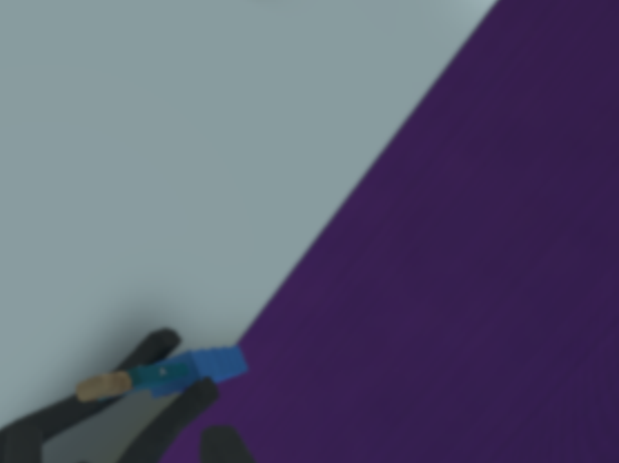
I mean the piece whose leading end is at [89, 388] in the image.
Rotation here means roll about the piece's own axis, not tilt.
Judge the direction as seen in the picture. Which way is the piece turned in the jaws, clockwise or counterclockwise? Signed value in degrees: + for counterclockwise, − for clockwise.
-16
